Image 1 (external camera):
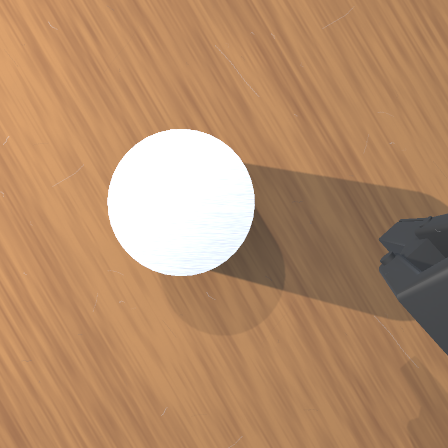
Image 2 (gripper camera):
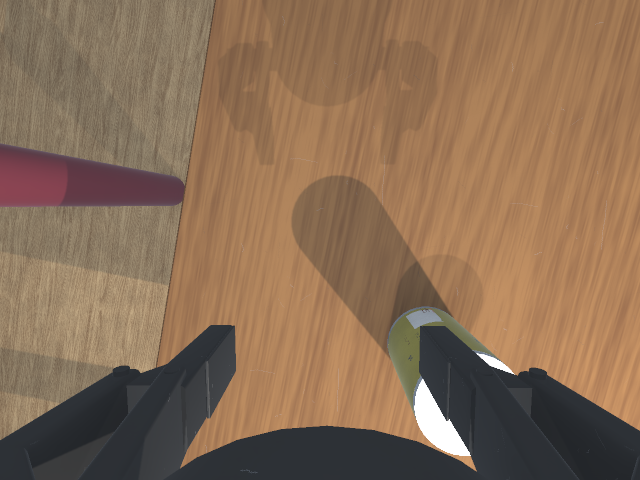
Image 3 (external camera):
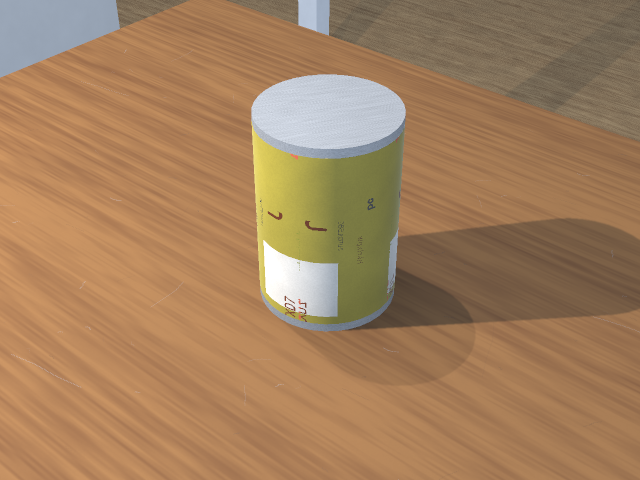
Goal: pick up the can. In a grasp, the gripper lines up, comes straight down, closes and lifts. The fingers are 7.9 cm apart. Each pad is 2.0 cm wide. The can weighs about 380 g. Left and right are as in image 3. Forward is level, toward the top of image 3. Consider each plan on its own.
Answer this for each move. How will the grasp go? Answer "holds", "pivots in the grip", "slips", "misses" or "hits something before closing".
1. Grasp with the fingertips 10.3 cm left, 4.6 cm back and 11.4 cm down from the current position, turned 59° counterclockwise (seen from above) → holds
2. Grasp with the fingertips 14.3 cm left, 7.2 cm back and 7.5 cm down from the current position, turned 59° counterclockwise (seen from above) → misses
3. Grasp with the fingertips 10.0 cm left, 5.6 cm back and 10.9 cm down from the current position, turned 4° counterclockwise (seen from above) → holds
